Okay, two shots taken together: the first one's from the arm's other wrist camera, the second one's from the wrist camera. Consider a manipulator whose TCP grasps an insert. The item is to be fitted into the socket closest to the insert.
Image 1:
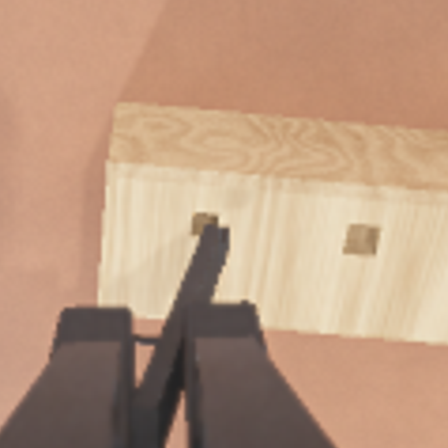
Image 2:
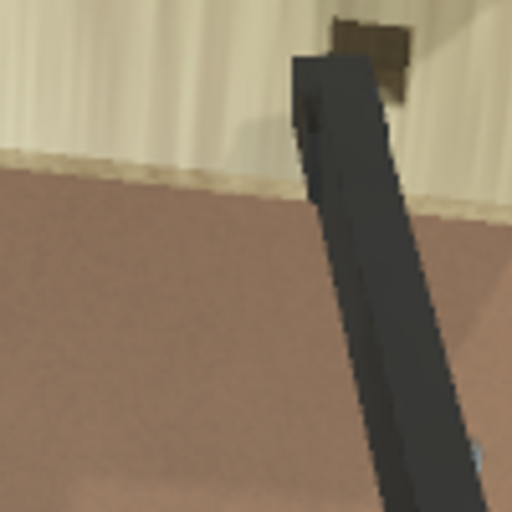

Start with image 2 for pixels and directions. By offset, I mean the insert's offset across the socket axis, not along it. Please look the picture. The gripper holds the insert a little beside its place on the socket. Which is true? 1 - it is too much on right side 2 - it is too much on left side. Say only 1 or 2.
2

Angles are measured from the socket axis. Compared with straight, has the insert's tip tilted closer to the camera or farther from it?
Closer to the camera.

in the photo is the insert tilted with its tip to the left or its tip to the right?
left

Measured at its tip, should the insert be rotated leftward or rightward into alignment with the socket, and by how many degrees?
Rightward, 9°

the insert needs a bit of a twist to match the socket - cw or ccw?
cw
